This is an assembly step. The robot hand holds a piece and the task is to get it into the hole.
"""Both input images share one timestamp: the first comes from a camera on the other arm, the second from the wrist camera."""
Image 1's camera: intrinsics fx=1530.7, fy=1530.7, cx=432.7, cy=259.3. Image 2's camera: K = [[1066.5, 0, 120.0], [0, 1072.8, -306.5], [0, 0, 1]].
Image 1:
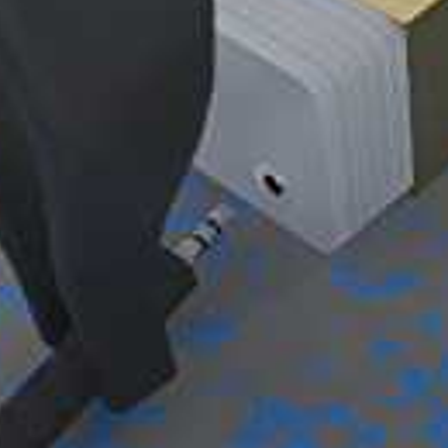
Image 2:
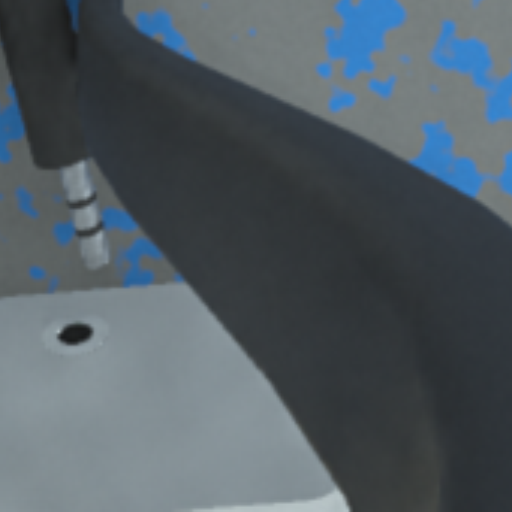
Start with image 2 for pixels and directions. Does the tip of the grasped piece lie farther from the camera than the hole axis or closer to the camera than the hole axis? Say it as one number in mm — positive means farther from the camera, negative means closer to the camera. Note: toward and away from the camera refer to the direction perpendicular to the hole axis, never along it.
2.1
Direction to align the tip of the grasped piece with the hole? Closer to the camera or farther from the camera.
closer
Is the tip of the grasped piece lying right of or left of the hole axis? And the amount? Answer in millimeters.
right, 3.6 mm
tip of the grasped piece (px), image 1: (228, 210)
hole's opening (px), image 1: (273, 184)
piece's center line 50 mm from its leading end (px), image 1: (14, 439)
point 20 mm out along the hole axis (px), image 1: (179, 259)
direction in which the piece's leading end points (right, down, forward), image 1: [0.52, -0.65, 0.55]
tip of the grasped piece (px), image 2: (99, 263)
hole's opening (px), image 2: (75, 334)
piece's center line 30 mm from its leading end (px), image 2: (34, 21)
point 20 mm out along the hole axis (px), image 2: (59, 164)
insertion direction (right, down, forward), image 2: [0.09, 1.00, 0.01]
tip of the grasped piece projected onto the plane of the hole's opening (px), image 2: (104, 319)
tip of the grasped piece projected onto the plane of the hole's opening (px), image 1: (259, 185)
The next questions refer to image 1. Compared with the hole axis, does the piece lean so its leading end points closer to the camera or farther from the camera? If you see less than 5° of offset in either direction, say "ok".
farther
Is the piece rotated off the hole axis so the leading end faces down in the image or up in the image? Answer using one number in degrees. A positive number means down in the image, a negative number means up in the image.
-7
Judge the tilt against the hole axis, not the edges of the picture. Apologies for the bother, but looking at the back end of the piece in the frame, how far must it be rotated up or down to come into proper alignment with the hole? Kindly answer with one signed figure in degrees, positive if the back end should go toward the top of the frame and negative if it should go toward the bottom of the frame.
+7°
